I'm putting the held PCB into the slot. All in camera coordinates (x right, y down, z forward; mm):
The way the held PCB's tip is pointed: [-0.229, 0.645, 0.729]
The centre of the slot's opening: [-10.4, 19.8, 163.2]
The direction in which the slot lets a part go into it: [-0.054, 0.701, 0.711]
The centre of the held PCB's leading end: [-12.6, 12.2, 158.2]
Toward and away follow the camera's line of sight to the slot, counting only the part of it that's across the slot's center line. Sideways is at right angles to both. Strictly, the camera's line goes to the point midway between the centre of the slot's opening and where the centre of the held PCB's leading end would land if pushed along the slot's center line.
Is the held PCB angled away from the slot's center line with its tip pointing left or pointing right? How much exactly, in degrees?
10° left
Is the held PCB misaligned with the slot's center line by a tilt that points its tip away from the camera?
Yes
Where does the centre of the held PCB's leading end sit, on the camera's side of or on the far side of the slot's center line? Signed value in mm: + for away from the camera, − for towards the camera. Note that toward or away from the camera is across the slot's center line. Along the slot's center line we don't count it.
2.1
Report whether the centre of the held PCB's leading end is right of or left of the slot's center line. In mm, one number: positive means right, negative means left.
-2.6
